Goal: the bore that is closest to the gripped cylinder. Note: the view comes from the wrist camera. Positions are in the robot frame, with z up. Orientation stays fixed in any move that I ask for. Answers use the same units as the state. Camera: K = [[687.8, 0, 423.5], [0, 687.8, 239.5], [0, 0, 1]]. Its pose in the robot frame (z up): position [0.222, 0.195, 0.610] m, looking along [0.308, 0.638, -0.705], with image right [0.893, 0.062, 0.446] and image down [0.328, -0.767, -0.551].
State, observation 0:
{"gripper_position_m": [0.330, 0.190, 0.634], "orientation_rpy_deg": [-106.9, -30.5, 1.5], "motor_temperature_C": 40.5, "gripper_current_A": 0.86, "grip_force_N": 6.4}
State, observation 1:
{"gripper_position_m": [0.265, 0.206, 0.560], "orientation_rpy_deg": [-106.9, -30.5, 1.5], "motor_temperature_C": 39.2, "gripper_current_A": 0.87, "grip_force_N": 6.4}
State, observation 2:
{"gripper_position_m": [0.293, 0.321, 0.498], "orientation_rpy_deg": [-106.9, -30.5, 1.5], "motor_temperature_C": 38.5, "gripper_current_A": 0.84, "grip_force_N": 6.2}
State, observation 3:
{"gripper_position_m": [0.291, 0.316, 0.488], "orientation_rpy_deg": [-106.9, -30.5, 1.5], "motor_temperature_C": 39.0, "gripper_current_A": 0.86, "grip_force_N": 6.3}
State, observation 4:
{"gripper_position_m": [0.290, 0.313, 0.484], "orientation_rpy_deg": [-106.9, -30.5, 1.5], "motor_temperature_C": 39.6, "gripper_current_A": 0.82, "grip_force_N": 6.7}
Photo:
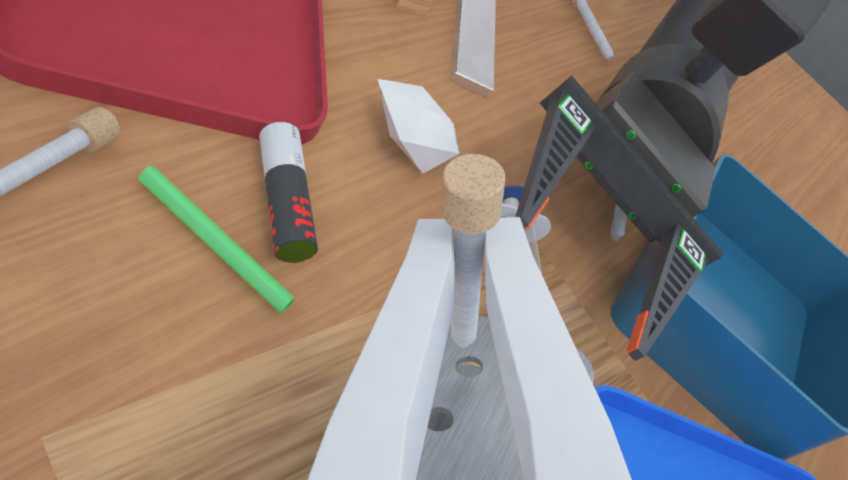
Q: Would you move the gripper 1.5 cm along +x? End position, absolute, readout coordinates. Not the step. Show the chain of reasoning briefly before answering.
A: Now at [0.290, 0.313, 0.484]
Move by [0.015, 0.000, 0.000]
x: 0.290 + 0.015 = 0.305
y: 0.313 + 0.000 = 0.313
z: 0.484 + 0.000 = 0.484
So: [0.305, 0.313, 0.484]

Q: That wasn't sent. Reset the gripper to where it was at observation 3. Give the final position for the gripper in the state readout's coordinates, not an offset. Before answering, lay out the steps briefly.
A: Now at [0.290, 0.313, 0.484]
Move by [0.001, 0.003, 0.004]
x: 0.290 + 0.001 = 0.291
y: 0.313 + 0.003 = 0.316
z: 0.484 + 0.004 = 0.488
So: [0.291, 0.316, 0.488]
